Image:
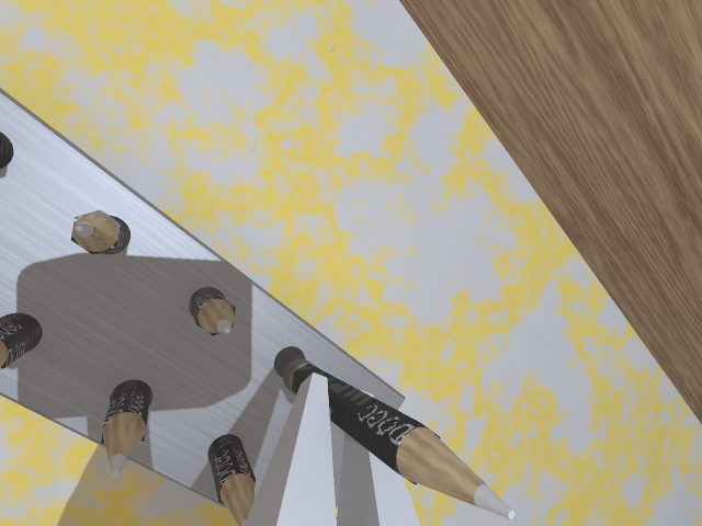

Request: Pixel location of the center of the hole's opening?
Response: [290, 362]

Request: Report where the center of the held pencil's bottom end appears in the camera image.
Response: [297, 374]

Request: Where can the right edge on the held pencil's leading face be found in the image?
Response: [310, 373]

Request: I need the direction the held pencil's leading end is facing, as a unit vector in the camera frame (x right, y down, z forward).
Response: [-0.44, 0.04, 0.90]

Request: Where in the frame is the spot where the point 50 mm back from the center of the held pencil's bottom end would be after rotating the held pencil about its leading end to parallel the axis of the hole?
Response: [369, 443]

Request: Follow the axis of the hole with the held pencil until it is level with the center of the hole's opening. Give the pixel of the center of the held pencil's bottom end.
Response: [289, 366]

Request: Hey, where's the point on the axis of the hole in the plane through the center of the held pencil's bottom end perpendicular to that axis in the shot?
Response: [298, 370]

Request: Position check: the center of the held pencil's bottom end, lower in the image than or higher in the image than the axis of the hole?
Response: Lower

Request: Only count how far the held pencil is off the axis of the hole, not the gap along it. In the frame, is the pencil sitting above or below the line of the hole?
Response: Below

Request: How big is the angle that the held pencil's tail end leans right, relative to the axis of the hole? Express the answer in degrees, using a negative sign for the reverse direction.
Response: 1.4

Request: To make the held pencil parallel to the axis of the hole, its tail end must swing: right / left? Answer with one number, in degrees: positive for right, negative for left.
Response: -1.4

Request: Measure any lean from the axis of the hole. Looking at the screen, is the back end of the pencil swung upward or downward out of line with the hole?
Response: upward

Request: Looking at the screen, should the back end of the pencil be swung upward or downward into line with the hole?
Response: downward

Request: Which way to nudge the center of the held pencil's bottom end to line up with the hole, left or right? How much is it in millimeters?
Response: Right, 0.2 mm
